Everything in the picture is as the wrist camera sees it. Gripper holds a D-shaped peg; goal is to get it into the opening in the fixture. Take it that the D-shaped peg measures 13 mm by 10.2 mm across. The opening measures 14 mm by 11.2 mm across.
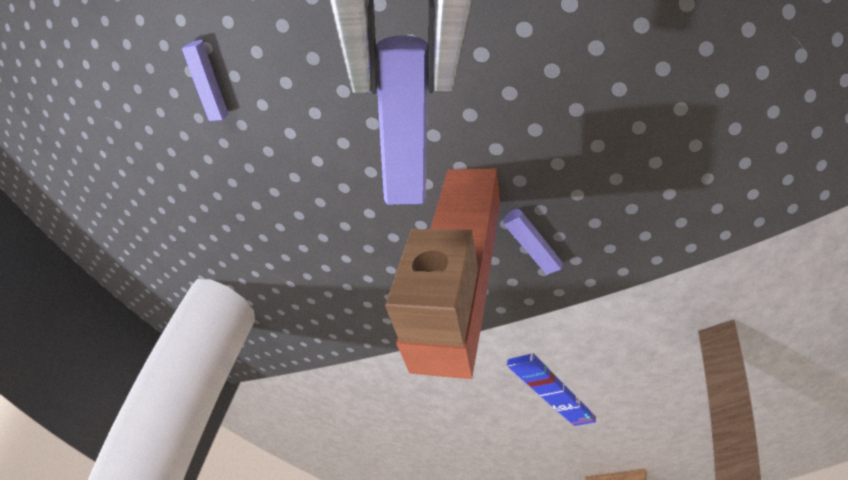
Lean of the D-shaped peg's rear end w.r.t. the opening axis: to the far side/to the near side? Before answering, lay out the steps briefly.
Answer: If it were straight, the D-shaped peg would be seen about 54° from end-on
It's seen about 48° from end-on
Its rear end leans 54 - 48 = 6° to the near side, so its tip points to the far side
So: near side

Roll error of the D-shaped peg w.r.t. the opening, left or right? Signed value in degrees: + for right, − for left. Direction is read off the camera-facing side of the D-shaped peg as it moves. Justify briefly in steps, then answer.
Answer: Across its tip, its midline runs from [384, 197] to [425, 196]
Matched to the opening, that would run from [384, 193] to [425, 199]
So it's rolled about 14° right
So: +14

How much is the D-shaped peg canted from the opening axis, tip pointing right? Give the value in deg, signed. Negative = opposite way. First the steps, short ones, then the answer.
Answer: Tip at [404, 196]
50 mm back along its center line: [401, 45]
If it were straight, that would be at [363, 44]
The difference has a component of 36.0 px right
At about 4.03 px/mm, that's 36.0 / 4.03 = 8.9 mm
Its rear end leans asin(8.9 / 50) = 10° that way, so its tip points left
So: -10

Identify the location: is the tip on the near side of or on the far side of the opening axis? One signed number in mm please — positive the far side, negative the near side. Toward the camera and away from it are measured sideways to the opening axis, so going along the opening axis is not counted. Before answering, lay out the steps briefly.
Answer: Tip at [404, 196], opening at [430, 263]
Gap along the axis ≈ 38.2 mm
Pushed straight in, it lands at [427, 277]
Its miss has a component of 13.1 px to the near side
Scale that way ≈ 1.94 px/mm
Offset = 13.1 / 1.94 = 6.8 mm
So: -6.8

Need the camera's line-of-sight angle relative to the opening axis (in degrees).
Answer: 45

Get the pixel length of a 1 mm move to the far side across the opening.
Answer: 1.9

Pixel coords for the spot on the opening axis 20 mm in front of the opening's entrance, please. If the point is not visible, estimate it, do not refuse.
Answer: [419, 224]

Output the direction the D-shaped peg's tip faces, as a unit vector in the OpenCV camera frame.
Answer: [0.00, 0.69, 0.72]
